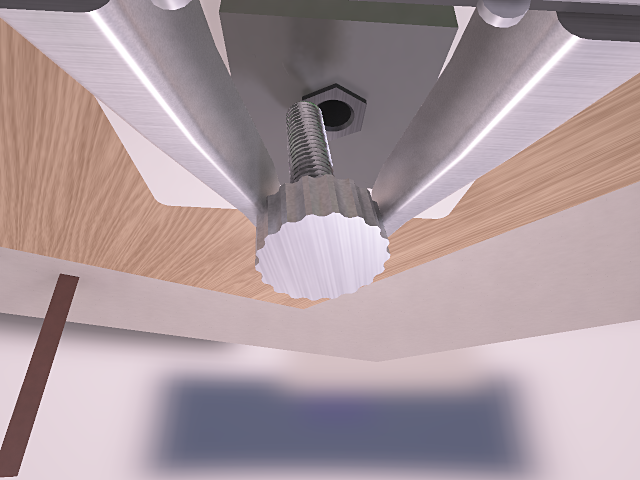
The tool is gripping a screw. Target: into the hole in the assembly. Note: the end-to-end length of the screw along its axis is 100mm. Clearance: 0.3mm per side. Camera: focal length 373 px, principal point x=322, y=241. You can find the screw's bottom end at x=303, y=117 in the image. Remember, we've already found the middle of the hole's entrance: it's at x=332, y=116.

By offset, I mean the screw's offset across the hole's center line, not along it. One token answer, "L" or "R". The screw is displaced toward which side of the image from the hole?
L

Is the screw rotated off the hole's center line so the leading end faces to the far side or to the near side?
Far side

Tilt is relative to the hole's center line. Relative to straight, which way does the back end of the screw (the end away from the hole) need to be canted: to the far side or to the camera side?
Far side

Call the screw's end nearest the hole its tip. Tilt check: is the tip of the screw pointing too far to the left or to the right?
left

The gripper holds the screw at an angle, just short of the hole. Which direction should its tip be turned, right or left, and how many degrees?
Right, 6 degrees

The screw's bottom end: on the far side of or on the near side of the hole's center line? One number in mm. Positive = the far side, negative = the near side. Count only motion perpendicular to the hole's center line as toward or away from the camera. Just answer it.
-7.6

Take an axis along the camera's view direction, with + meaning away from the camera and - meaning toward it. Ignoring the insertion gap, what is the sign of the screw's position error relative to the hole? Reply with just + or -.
-

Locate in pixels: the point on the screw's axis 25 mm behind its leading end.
x=307, y=143

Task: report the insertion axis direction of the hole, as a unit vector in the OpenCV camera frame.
[0.01, -0.90, 0.44]

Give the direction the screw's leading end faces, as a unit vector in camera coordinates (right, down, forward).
[-0.10, -0.74, 0.67]

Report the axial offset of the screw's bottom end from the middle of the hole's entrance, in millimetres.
8.6 mm

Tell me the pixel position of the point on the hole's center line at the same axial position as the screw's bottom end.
x=332, y=128

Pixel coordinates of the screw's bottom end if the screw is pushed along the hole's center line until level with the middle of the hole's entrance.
x=304, y=105

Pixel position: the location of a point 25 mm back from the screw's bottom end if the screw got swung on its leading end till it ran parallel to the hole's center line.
x=302, y=154
